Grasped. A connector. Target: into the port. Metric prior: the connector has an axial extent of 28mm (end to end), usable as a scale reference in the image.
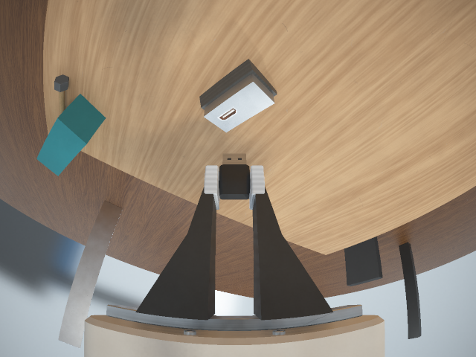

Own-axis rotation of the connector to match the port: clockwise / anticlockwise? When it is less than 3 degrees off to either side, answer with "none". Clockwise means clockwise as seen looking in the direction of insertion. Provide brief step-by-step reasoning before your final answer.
Across its tip, its midline runs from x=223, y=155 to x=245, y=155
Matched to the port, that would run from x=226, y=159 to x=243, y=150
So it's rolled about 42° clockwise
Final answer: Anticlockwise

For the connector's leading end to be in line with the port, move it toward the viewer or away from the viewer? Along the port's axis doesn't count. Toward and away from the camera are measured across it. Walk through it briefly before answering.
Tip at x=234, y=155, port at x=228, y=114
Gap along the axis ≈ 40.8 mm
Pushed straight in, it lands at x=234, y=110
Its miss has a component of 4.1 px toward the viewer
Scale that way ≈ 0.99 px/mm
Offset = 4.1 / 0.99 = 4.1 mm
Final answer: Away

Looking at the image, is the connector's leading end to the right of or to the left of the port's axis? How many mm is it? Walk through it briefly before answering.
Tip at x=234, y=155, port at x=228, y=114
Gap along the axis ≈ 40.8 mm
Pushed straight in, it lands at x=234, y=110
Its miss has a component of 6.1 px to the right
Scale that way ≈ 1.37 px/mm
Offset = 6.1 / 1.37 = 4.5 mm
Final answer: 4.5 mm right

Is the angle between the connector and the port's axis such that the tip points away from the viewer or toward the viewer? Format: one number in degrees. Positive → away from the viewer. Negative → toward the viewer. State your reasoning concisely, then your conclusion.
Tip at x=234, y=155
20 mm back along its center line: x=234, y=184
If it were straight, that would be at x=234, y=184
The difference has a component of 0.0 px toward the viewer
At about 0.87 px/mm, that's 0.0 / 0.87 = 0.0 mm
Its back end leans asin(0.0 / 20) = 0° that way
Final answer: 0
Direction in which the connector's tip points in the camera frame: [0.00, -0.88, 0.48]
